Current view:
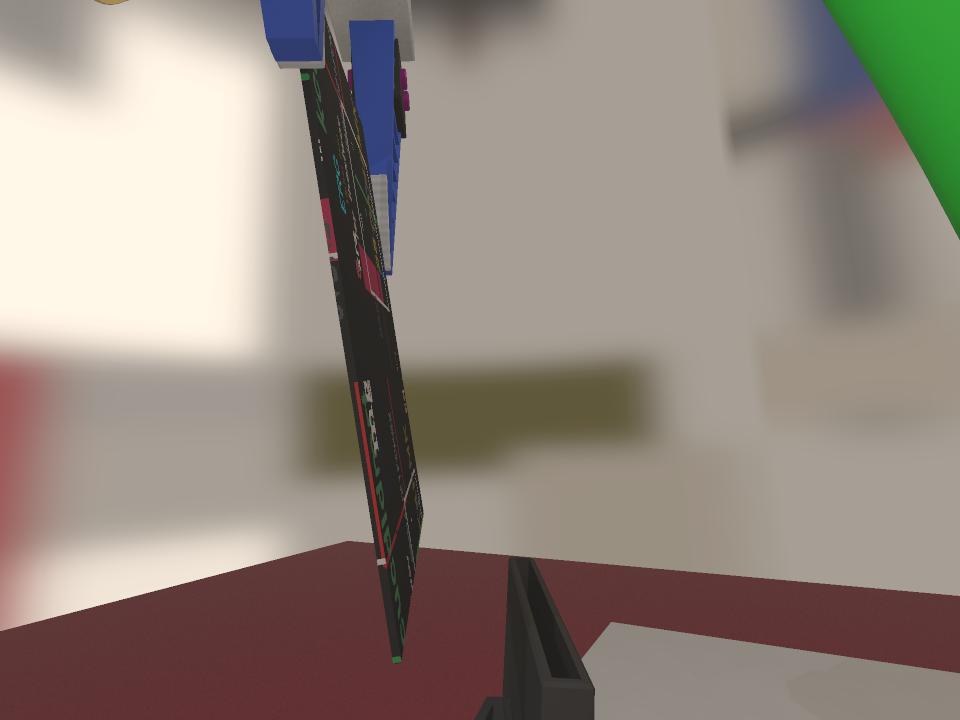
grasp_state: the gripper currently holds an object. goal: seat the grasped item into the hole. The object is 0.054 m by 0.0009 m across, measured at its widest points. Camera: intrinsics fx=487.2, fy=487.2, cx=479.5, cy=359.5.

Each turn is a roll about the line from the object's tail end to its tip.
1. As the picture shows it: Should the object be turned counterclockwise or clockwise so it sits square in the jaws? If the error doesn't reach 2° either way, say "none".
none
